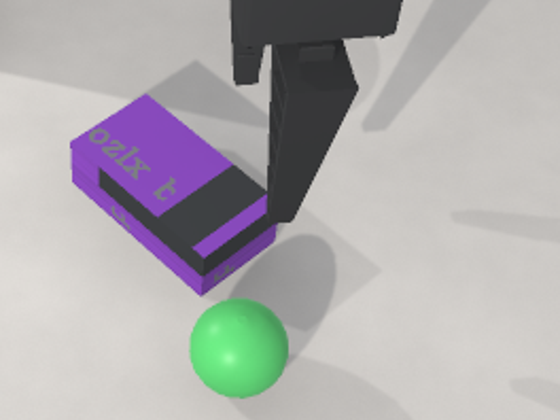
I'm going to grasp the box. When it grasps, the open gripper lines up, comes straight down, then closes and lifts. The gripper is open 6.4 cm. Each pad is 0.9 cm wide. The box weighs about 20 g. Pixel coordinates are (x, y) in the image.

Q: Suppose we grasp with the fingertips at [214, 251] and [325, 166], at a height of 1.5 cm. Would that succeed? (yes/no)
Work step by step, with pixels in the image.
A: Way in: a finger hits the box at [222, 244].
Answer: no
